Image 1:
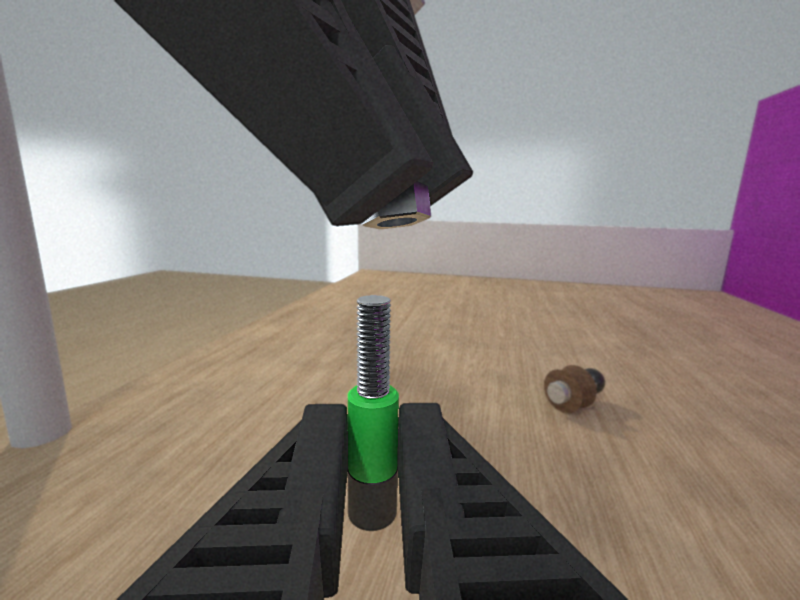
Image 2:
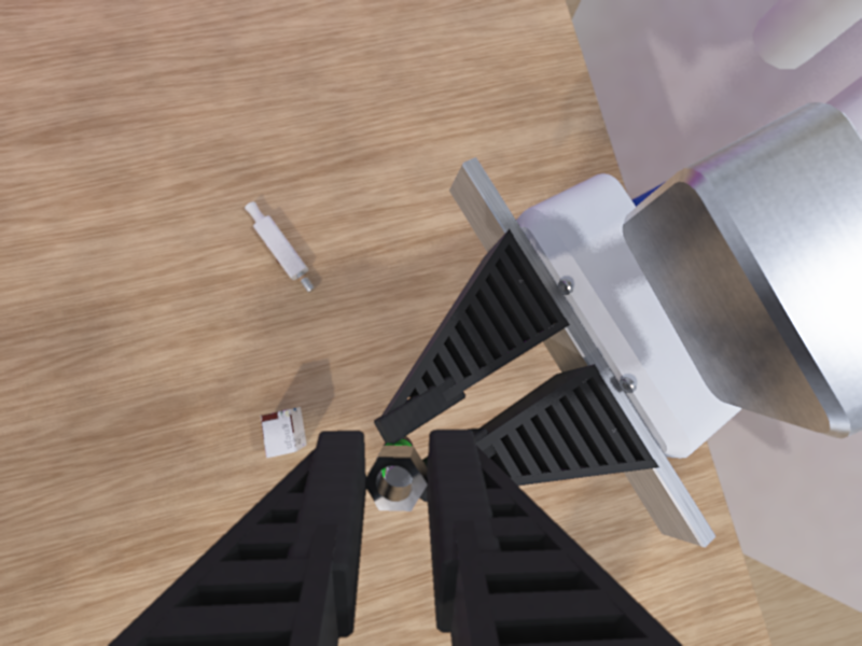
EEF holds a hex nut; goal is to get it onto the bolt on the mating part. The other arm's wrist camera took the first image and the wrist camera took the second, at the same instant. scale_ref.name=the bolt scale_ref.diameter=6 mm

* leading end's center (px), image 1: (397, 222)
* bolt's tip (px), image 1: (373, 299)
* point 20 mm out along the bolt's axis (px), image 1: (374, 175)
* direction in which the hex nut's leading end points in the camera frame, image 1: [0.13, 0.99, 0.01]
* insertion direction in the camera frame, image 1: [-0.02, 0.97, 0.26]
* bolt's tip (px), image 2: (398, 479)
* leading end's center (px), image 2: (399, 470)
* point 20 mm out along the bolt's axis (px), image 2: (398, 504)
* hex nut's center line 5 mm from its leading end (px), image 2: (394, 483)
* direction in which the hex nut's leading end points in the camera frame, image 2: [0.08, -0.10, 0.99]
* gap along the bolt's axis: 13.0 mm
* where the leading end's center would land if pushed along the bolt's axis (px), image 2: (399, 458)
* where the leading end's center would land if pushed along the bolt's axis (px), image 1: (395, 302)

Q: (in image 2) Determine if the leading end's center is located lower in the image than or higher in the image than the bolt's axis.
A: higher

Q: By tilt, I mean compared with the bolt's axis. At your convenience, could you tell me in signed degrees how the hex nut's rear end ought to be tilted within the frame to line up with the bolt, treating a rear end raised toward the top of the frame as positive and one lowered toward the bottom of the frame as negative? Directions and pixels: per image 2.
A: +14°
